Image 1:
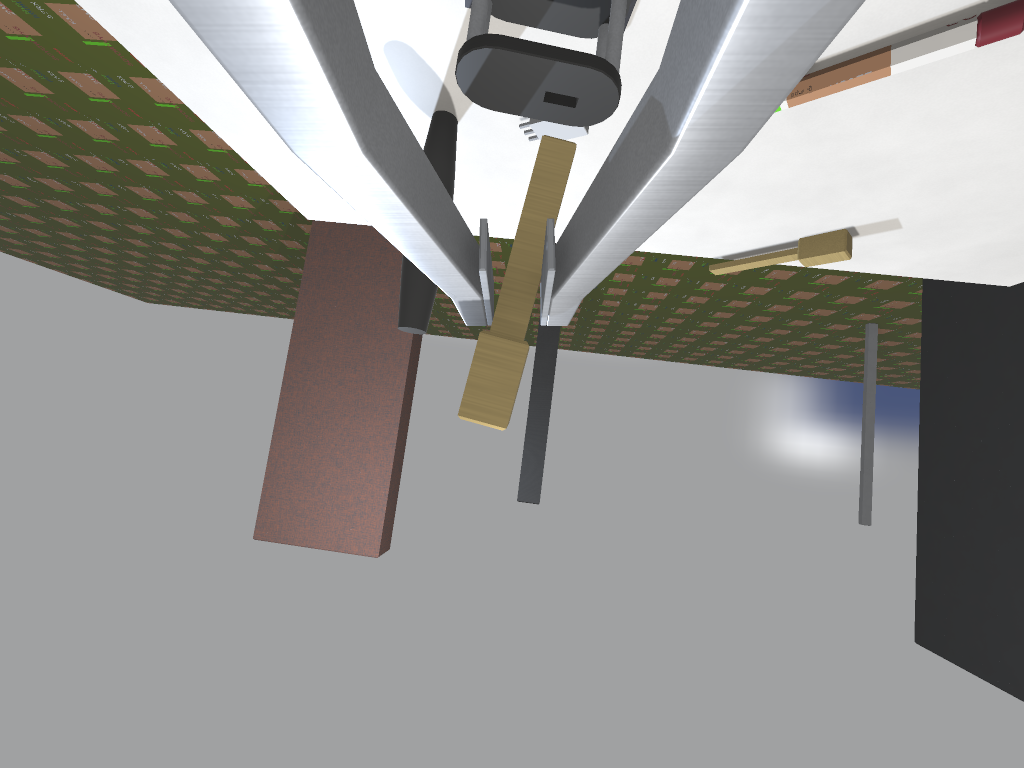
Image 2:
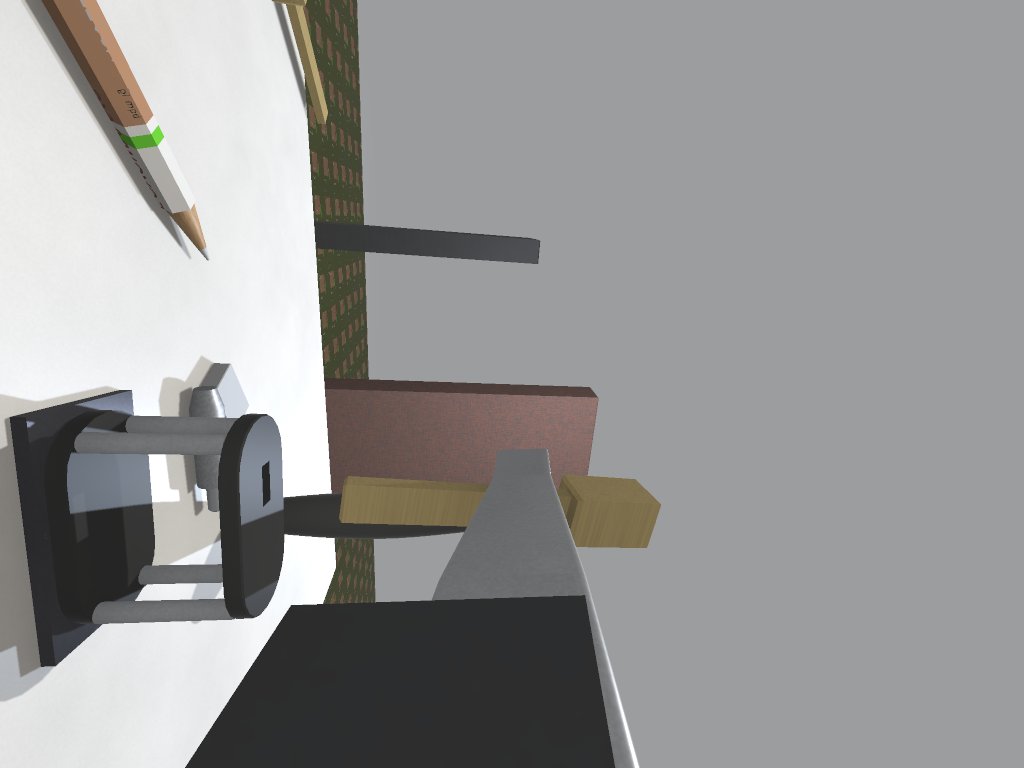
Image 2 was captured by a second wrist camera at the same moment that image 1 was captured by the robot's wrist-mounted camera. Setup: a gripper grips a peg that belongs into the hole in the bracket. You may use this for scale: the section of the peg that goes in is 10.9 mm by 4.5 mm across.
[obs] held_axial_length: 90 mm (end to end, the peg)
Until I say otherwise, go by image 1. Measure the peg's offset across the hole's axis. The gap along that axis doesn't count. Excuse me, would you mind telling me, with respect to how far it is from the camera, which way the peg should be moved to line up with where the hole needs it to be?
Farther from the camera
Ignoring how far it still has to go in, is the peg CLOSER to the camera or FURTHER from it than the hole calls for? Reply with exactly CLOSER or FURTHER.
CLOSER
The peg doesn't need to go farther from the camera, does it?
Yes, it does.
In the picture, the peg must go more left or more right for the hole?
More left
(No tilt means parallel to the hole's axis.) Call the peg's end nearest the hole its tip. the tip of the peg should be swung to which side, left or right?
left
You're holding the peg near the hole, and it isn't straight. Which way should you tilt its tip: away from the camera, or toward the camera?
away
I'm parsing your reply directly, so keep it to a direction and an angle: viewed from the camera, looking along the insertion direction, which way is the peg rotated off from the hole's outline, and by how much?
counterclockwise 7°
